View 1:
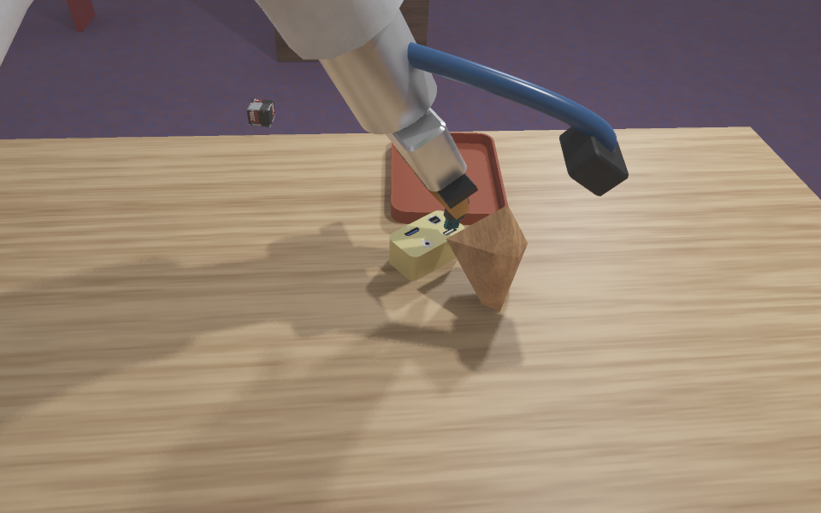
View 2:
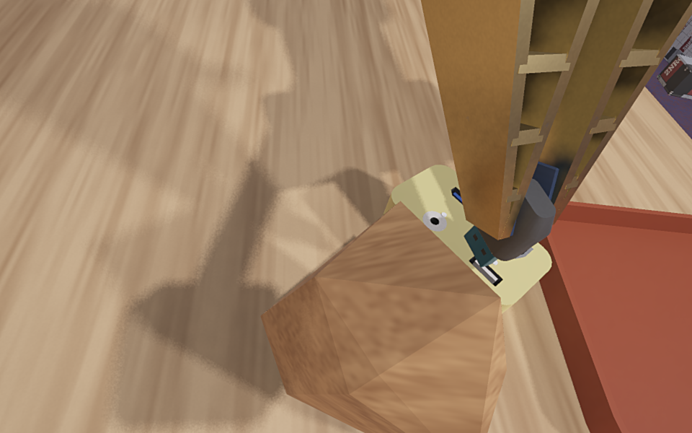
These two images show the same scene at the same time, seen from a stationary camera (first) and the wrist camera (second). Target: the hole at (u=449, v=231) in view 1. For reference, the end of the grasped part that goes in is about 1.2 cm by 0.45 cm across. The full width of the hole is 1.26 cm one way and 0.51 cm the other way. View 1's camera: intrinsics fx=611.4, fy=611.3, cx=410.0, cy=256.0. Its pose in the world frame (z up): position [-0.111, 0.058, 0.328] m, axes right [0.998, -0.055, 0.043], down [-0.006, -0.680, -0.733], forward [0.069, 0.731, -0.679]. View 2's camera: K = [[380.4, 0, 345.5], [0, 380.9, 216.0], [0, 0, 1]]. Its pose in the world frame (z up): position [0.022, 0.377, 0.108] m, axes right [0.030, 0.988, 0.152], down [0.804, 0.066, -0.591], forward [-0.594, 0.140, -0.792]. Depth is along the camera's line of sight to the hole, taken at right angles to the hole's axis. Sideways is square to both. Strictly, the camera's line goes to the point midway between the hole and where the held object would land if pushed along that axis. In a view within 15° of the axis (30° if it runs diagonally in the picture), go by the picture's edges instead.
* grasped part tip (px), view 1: (450, 227)
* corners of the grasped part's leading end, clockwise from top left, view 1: (443, 226), (456, 224), (458, 228), (445, 230)
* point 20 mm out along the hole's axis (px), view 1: (452, 212)
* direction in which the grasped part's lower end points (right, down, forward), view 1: [-0.18, 0.73, 0.66]
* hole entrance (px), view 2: (485, 270)
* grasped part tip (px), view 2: (477, 249)
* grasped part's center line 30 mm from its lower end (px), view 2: (528, 204)
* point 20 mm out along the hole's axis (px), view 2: (513, 239)
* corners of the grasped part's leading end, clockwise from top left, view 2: (462, 236), (473, 232), (491, 264), (480, 268)
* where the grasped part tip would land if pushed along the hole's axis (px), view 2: (463, 266)
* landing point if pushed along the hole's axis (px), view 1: (449, 237)
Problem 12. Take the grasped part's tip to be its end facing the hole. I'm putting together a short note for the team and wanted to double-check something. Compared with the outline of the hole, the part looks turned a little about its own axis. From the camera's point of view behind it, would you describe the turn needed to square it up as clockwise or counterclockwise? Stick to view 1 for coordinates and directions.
Counterclockwise
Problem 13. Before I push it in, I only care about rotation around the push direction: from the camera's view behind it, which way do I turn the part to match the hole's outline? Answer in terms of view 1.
Counterclockwise
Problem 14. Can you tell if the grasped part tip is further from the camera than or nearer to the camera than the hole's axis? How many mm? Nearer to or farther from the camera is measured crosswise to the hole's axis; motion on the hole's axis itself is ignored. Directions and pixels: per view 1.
nearer, 8.1 mm
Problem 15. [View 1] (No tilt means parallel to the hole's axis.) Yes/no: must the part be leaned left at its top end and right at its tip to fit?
yes
